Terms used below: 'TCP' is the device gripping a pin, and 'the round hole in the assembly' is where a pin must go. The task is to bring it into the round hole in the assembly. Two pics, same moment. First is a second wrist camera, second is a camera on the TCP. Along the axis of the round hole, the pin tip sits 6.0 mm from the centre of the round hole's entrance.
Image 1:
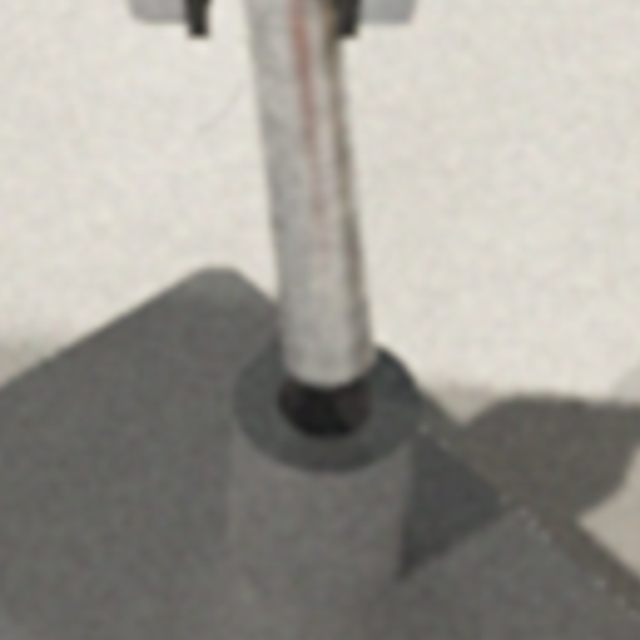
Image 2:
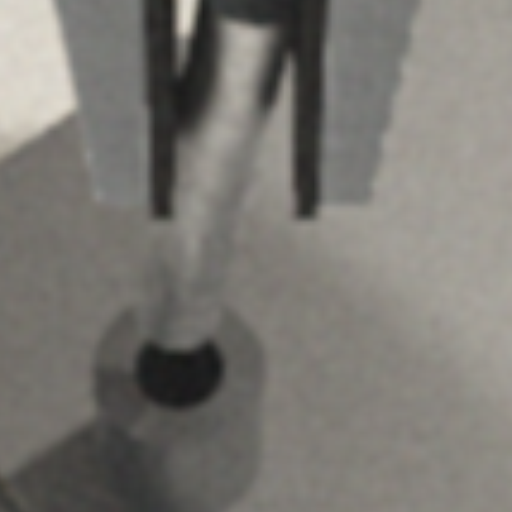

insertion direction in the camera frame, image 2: [-0.10, 0.49, 0.87]
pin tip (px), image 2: [177, 311]
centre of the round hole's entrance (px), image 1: [327, 400]
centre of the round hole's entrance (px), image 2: [179, 369]
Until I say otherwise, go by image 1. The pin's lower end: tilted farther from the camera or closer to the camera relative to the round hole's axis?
closer
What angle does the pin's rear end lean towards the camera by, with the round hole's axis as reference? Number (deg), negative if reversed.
-4
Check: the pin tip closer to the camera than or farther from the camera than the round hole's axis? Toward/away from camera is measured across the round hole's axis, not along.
closer
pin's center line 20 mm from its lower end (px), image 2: [206, 188]
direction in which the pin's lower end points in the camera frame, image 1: [0.03, 0.81, 0.58]
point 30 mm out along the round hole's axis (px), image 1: [341, 44]
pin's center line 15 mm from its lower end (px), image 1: [309, 164]
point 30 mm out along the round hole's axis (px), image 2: [169, 150]
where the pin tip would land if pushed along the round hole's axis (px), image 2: [179, 350]
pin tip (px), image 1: [330, 352]
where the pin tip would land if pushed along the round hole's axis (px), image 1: [327, 417]
